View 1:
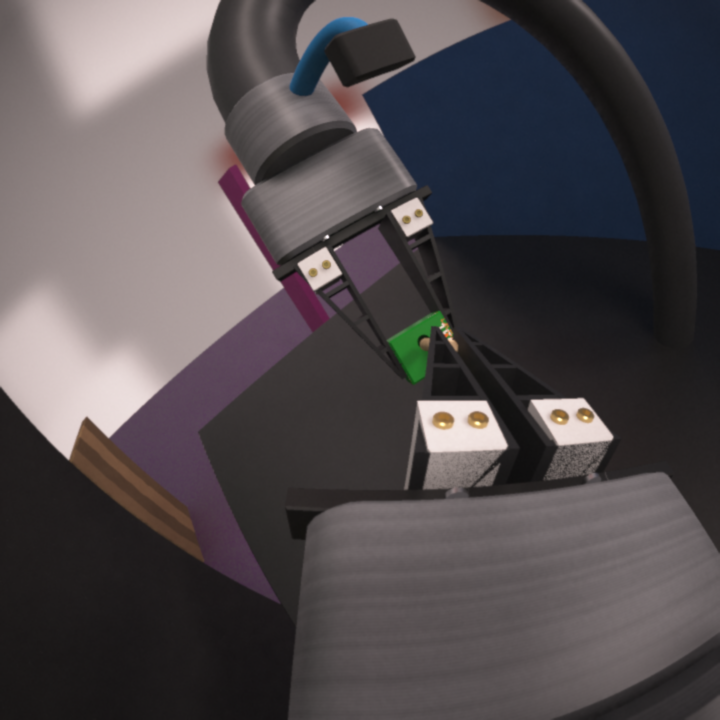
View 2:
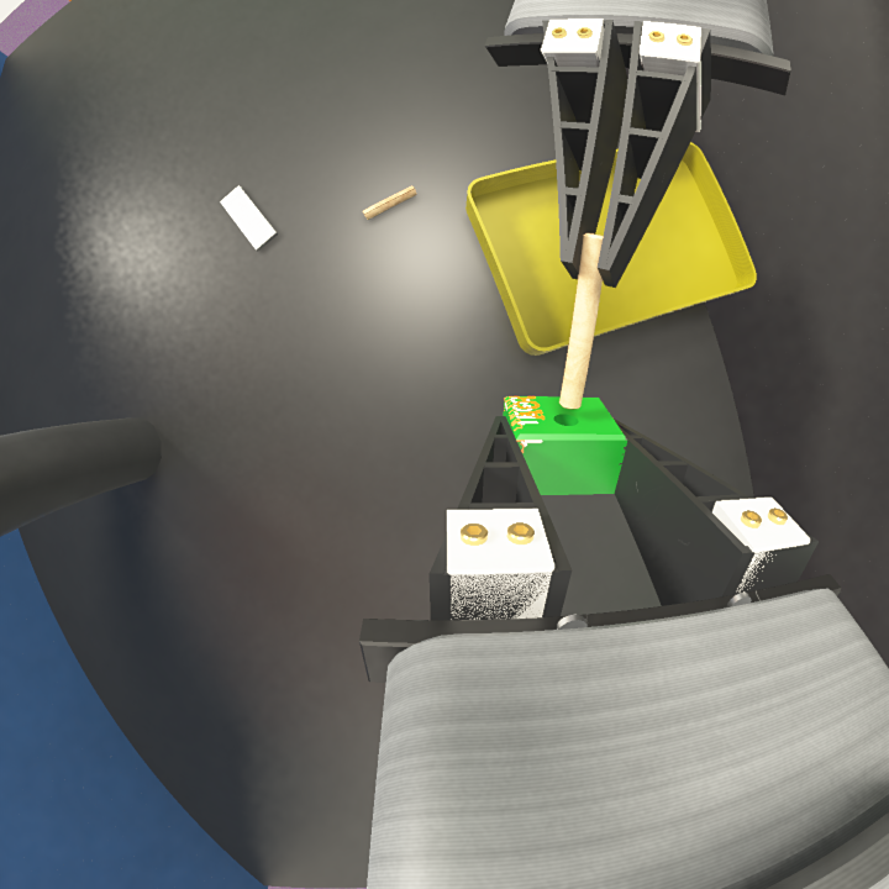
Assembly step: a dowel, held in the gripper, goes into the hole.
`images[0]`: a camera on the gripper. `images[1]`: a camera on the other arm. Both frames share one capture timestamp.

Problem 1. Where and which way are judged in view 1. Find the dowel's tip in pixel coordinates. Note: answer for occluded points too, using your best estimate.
(425, 344)
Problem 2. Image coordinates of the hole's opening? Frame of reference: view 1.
(424, 341)
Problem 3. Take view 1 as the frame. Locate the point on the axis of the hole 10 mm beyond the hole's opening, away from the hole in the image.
(428, 341)
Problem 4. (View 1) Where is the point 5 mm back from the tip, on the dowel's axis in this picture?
(427, 344)
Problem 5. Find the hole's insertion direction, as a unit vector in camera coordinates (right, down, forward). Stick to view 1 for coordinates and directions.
[-0.05, -0.06, 1.00]
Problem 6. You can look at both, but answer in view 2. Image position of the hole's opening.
(566, 420)
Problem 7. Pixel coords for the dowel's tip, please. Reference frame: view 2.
(569, 405)
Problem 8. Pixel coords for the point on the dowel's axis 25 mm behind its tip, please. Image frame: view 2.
(583, 327)
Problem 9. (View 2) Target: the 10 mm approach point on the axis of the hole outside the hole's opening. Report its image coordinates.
(570, 390)
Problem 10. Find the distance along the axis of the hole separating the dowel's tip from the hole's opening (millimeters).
4.4 mm
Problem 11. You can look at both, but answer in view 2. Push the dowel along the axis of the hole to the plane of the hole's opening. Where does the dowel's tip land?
(567, 418)
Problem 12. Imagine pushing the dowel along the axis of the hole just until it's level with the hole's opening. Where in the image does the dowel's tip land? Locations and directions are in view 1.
(423, 344)
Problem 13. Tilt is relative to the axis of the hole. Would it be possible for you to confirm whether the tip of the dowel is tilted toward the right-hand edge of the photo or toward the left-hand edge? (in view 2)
It is tilted toward the left-hand edge.
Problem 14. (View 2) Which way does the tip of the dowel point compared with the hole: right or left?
Left
